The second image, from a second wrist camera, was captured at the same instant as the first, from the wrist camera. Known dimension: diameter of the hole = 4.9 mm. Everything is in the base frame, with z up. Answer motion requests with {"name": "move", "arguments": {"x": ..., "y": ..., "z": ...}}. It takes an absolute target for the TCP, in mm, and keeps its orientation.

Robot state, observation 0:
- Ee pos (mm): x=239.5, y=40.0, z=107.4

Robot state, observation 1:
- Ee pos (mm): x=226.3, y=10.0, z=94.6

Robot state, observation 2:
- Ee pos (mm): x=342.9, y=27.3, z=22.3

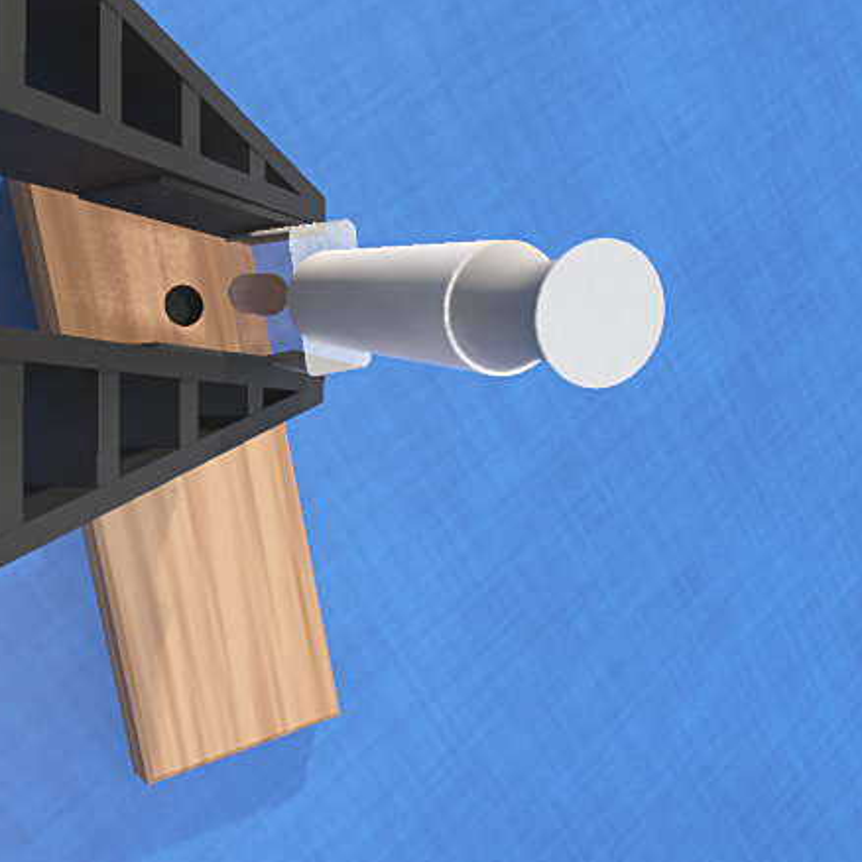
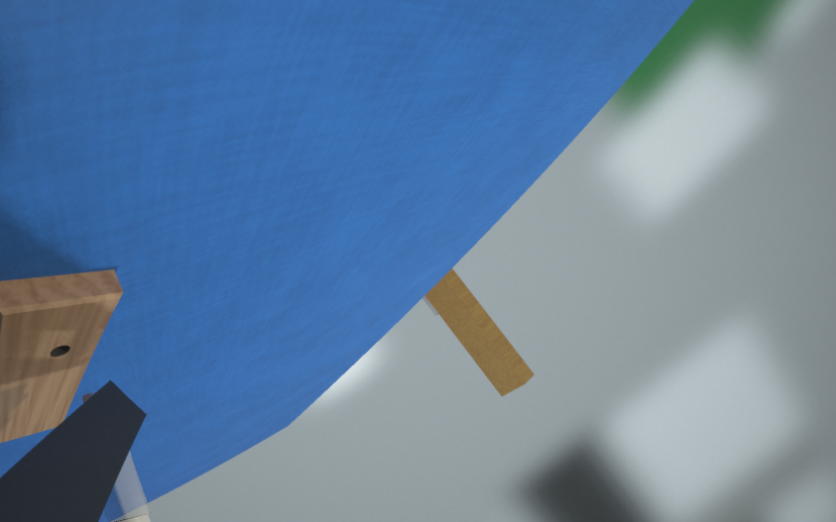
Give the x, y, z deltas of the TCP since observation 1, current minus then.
x=116.6, y=17.3, z=-72.3
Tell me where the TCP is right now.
x=342.9, y=27.3, z=22.3
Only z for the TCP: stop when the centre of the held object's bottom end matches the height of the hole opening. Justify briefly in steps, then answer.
Now at x=342.9, y=27.3, z=22.3
Move by x=0.0, y=0.0, z=-10.9
x: 342.9 + 0.0 = 342.9
y: 27.3 + 0.0 = 27.3
z: 22.3 - 10.9 = 11.4
Answer: {"name": "move", "arguments": {"x": 342.9, "y": 27.3, "z": 11.4}}
